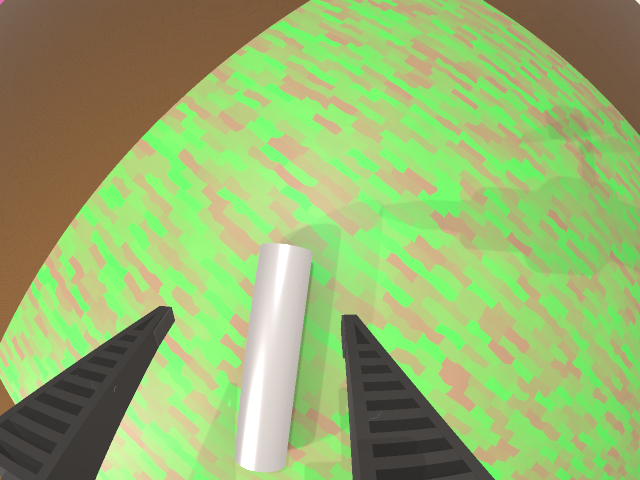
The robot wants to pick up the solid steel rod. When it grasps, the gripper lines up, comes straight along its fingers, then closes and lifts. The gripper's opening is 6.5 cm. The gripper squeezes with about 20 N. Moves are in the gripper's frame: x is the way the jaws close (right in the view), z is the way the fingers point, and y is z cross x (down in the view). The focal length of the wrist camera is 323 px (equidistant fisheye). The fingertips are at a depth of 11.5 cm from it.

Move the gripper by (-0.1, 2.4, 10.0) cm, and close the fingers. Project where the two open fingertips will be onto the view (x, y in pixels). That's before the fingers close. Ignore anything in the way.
(235, 259) and (330, 261)

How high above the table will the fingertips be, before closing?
3.0 cm

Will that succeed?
No

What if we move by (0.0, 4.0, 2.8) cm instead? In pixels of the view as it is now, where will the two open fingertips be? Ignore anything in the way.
(209, 346) and (334, 352)

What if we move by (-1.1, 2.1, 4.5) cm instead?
(193, 298) and (312, 303)

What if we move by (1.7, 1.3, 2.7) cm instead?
(234, 305) and (374, 308)

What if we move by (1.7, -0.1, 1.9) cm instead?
(225, 288) and (379, 291)

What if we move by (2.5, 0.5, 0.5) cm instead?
(237, 320) and (402, 323)

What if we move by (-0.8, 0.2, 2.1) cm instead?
(176, 290) and (320, 296)

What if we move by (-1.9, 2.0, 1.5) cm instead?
(160, 326) and (294, 336)

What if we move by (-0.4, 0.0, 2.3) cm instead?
(185, 284) and (329, 289)
